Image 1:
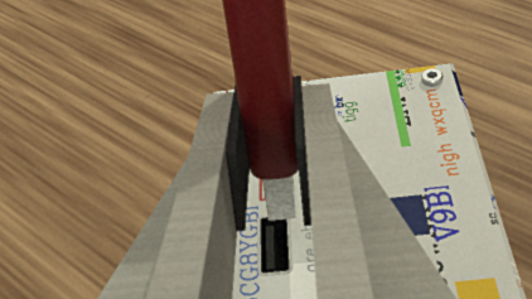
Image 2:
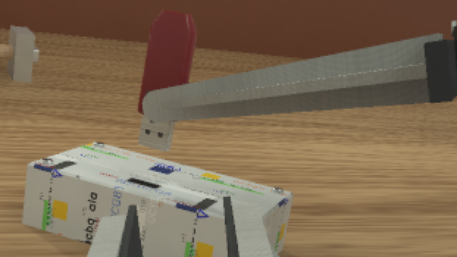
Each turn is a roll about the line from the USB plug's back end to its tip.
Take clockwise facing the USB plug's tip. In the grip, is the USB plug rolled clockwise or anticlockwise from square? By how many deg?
0 degrees
